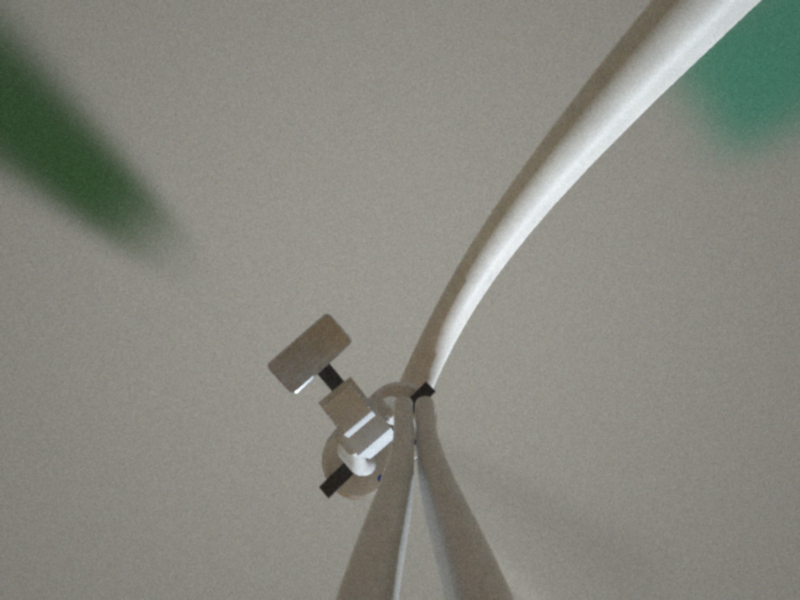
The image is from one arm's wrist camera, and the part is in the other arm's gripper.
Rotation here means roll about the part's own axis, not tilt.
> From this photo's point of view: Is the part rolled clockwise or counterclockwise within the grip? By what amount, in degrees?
Clockwise, 4.3°
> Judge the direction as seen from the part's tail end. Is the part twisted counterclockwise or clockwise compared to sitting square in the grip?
Counterclockwise
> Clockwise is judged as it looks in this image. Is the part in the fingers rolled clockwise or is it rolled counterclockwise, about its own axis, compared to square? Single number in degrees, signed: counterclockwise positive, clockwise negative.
-4.3
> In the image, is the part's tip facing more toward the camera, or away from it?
Toward
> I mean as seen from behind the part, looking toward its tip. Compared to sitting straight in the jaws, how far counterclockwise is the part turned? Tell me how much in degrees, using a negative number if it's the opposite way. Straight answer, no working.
4.3
